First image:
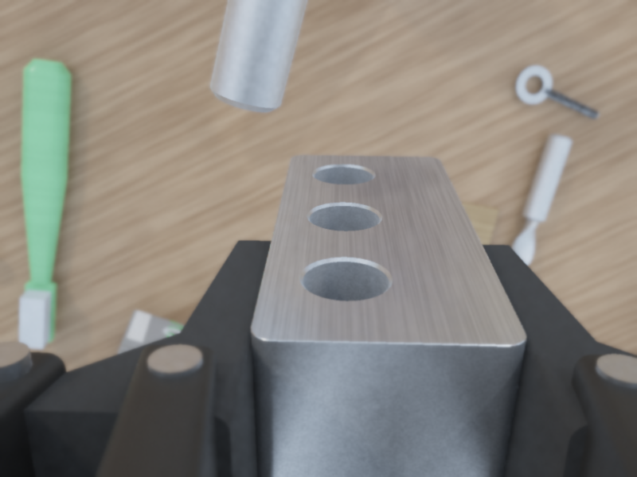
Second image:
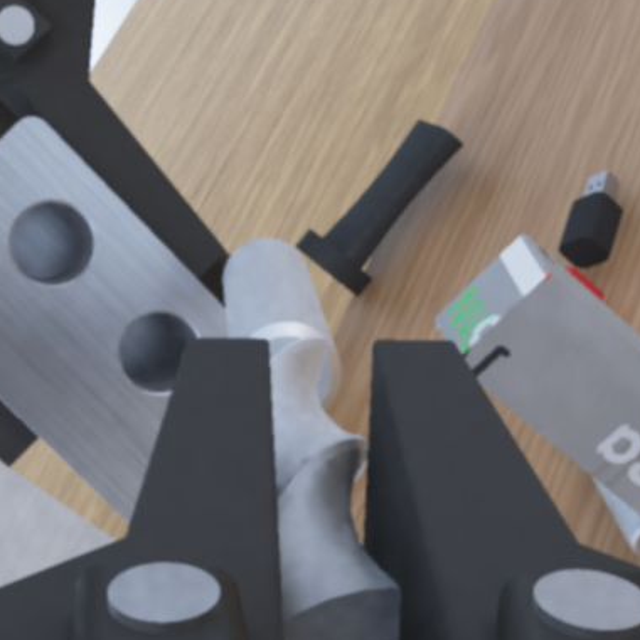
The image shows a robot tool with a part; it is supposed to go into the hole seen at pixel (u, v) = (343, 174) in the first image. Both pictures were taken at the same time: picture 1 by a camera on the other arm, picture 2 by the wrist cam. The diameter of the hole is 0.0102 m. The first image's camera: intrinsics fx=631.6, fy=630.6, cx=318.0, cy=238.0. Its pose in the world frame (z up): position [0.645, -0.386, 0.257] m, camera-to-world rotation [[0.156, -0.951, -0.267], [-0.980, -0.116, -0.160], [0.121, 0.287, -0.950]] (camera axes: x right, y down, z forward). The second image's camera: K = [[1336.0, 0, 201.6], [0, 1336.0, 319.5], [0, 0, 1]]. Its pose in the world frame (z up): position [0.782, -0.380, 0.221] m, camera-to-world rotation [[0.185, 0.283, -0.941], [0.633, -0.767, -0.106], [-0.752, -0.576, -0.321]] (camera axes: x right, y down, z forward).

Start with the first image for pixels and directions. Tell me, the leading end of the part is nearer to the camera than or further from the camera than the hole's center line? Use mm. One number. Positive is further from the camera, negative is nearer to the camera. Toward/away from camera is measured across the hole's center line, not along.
-19.0
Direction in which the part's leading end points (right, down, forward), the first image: [-0.27, 0.88, 0.39]
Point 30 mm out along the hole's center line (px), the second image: (328, 506)
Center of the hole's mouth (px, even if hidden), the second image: (263, 457)
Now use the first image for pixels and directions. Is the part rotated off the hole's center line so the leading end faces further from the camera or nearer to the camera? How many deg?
0 deg
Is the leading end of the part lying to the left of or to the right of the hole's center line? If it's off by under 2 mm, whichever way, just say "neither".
Left
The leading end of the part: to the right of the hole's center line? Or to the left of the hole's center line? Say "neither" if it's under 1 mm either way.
Left
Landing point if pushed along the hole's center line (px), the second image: (234, 271)
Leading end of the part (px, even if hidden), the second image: (265, 277)
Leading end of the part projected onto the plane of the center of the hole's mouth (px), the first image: (248, 215)
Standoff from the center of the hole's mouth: 16.6 mm
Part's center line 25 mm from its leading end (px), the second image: (279, 339)
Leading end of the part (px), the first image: (244, 102)
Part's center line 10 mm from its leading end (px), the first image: (261, 27)
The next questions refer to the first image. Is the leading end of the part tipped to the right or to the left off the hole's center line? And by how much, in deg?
15 deg left
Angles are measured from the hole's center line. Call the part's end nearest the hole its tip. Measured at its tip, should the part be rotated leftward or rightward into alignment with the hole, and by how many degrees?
Rightward, 15°
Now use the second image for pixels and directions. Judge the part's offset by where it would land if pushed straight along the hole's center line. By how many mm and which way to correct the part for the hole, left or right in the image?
3.8 mm right
